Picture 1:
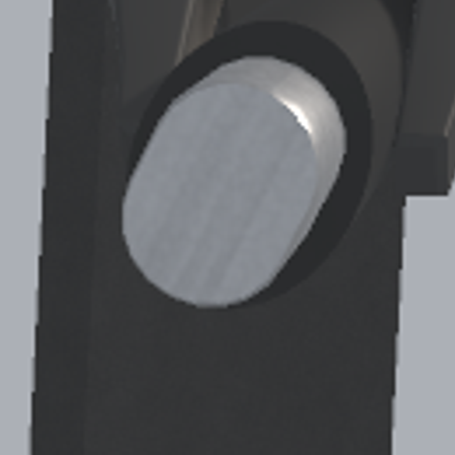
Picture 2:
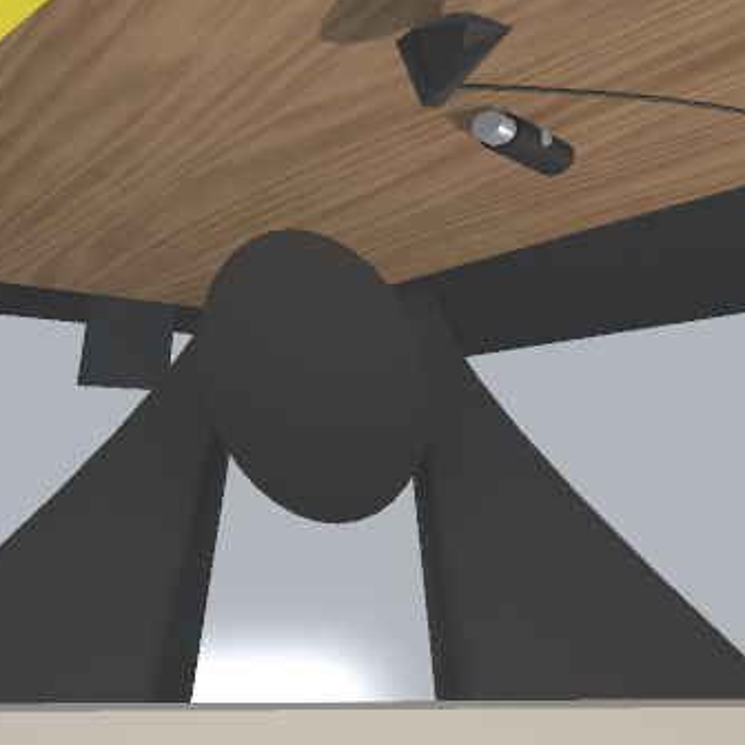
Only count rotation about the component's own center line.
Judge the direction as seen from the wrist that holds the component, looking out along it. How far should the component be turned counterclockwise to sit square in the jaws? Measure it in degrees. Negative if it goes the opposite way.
-26
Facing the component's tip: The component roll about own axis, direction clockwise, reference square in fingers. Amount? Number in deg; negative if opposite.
26
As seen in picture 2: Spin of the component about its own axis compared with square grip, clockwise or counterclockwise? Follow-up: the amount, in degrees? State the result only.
26° counterclockwise
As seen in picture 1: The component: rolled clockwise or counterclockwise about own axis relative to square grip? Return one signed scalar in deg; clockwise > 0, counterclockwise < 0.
26
